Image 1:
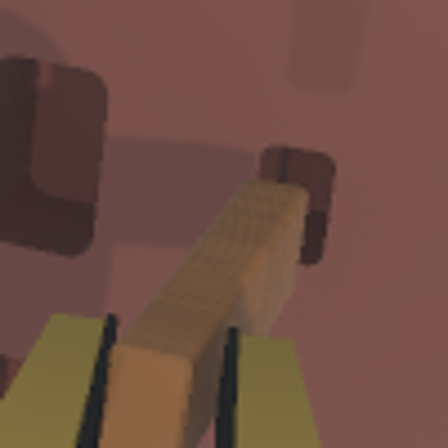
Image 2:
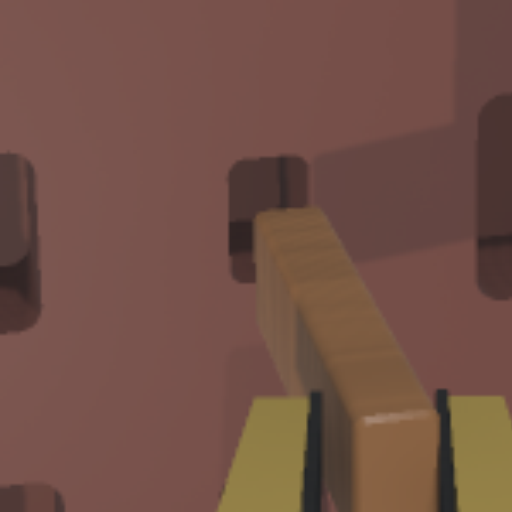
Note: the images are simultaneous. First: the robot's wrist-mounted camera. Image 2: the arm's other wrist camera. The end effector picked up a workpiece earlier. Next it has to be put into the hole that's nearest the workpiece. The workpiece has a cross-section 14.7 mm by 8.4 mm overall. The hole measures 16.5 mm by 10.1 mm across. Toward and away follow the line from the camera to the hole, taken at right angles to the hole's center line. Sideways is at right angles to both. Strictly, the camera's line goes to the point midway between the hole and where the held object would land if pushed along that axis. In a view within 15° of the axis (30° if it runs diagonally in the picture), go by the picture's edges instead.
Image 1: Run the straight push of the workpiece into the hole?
Yes. It's lined up and straight, so push it straight in.
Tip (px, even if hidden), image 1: [269, 234]
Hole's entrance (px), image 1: [292, 205]
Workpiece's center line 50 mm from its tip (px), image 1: [152, 402]
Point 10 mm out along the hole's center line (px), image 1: [274, 231]
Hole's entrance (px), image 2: [269, 220]
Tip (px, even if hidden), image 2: [289, 265]
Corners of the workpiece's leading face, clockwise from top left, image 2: [257, 214], [319, 208], [320, 316], [259, 322]
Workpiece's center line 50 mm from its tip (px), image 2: [389, 469]
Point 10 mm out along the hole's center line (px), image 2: [284, 250]
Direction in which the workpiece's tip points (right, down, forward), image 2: [-0.26, -0.26, 0.93]
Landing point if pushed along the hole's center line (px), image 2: [269, 225]
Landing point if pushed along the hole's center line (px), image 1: [292, 201]
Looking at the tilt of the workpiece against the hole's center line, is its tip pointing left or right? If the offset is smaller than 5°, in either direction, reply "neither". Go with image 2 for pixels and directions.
neither
